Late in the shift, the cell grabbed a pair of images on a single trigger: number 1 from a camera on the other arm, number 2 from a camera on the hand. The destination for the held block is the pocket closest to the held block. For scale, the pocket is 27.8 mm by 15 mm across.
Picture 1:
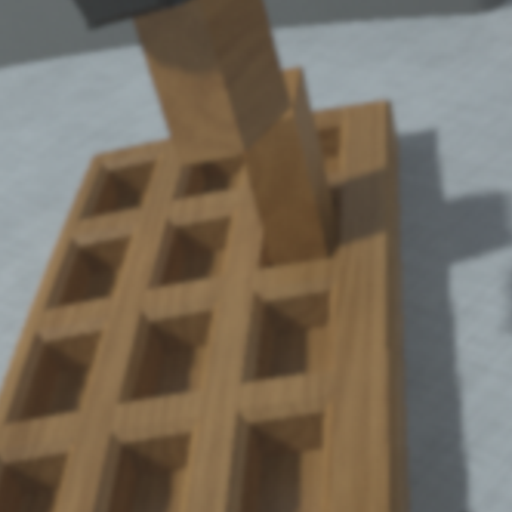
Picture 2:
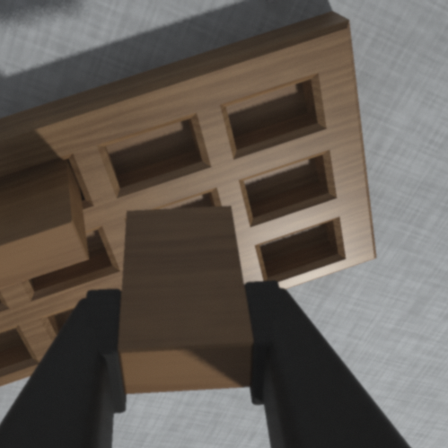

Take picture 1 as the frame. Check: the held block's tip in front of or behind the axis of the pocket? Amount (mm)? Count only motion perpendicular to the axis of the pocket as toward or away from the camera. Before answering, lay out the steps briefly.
Picture 1: tip at (238, 136), pocket at (291, 327)
Picture 2: tip at (180, 228), pocket at (155, 156)
Let g be the gap along the axis, d the offset away from picture 1's camera, and s the offset to the right in picture 1
s ≈ 0.0 mm
In picture 1 it looks 37.1 mm out along the axis: 0.81 g + 0.59 d = 37.1
In picture 2 it looks -0.9 mm across the axis (right is positive): -0.99 d - 0.17 s = -0.9
Solving: g = 45.1 mm, d = 0.9 mm
Answer: Behind, 0.9 mm
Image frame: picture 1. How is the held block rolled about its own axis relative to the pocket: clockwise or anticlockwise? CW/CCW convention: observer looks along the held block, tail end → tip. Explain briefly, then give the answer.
Across its tip, its midline runs from (209, 141) to (268, 130)
Matched to the pocket, that would run from (207, 144) to (269, 128)
So it's rolled about 12° clockwise
Answer: Clockwise
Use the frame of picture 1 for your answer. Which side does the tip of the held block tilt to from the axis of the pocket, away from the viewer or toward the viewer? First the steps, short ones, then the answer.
Tip at (238, 136)
20 mm back along its center line: (208, 35)
If it were straight, that would be at (213, 39)
The difference has a component of 7.2 px away from the viewer
At about 1.89 px/mm, that's 7.2 / 1.89 = 3.8 mm
Its tail end leans asin(3.8 / 20) = 11° that way, so its tip points toward the viewer
Answer: Toward
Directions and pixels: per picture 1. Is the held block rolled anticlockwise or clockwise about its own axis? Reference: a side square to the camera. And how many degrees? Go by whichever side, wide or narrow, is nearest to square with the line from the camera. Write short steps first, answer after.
Across its tip, its midline runs from (209, 141) to (268, 130)
Square to the camera, that would run from (207, 146) to (269, 126)
So it's rolled about 26° clockwise
Answer: Clockwise, 26°
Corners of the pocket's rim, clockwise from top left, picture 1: (261, 293), (329, 282), (324, 364), (251, 376)
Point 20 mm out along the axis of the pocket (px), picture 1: (269, 248)
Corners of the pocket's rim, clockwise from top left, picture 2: (105, 149), (192, 120), (204, 163), (120, 191)
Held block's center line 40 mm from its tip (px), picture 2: (185, 343)
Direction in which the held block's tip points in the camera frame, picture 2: [-0.06, -0.62, 0.78]
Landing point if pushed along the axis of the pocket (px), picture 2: (153, 157)
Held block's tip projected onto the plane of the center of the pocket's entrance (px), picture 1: (290, 324)
